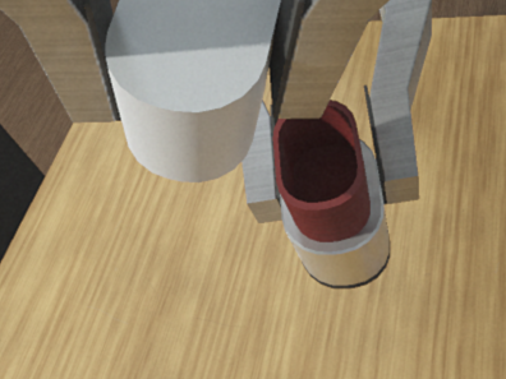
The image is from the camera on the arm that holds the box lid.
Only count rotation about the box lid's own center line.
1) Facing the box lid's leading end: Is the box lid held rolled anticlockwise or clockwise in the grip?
Anticlockwise
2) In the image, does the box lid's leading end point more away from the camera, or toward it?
Away
